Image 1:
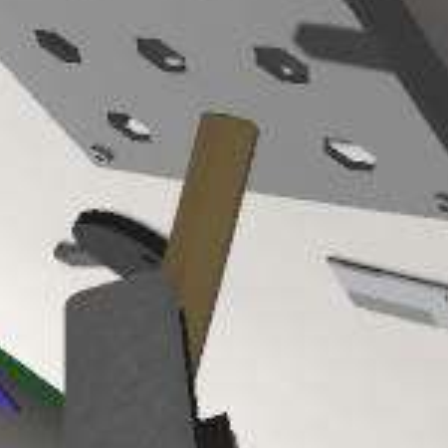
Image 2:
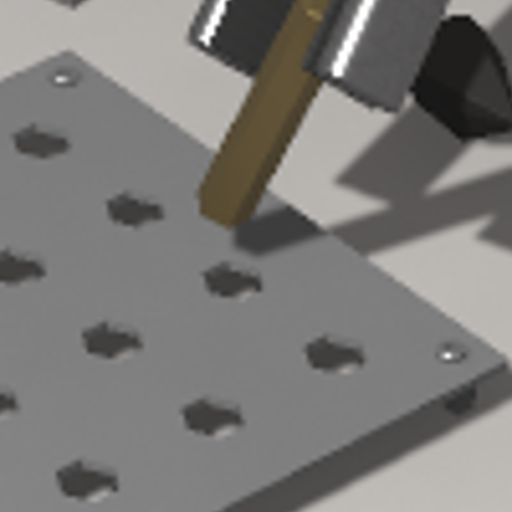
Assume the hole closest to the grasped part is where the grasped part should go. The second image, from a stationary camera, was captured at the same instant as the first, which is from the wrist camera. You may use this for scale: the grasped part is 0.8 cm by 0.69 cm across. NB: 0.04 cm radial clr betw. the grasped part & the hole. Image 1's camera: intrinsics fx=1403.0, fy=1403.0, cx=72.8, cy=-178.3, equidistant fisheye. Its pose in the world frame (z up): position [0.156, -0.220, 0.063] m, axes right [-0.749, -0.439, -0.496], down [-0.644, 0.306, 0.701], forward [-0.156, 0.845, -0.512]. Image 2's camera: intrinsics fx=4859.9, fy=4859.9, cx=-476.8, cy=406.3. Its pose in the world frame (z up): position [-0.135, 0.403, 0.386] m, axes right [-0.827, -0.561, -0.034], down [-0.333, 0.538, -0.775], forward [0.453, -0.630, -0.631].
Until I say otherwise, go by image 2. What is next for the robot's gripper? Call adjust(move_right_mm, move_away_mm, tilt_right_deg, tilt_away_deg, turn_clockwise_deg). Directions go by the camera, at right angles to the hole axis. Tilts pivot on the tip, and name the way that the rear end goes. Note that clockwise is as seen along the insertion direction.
adjust(2.2, -1.9, -15, 16, -1)
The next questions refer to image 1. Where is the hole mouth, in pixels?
[281, 65]
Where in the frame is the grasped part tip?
[231, 119]
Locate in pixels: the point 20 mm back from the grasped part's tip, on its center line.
[191, 275]
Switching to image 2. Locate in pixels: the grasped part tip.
[222, 207]
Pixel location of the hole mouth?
[233, 280]
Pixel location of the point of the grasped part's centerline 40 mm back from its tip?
[316, 28]
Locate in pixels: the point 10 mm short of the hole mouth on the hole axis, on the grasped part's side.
[238, 221]
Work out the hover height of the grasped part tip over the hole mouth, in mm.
11 mm
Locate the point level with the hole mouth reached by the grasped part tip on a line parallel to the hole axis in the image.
[218, 270]
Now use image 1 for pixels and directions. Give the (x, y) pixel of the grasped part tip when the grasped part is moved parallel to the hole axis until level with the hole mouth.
[269, 51]
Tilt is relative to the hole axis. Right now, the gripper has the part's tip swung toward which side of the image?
Left
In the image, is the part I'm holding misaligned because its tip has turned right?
No
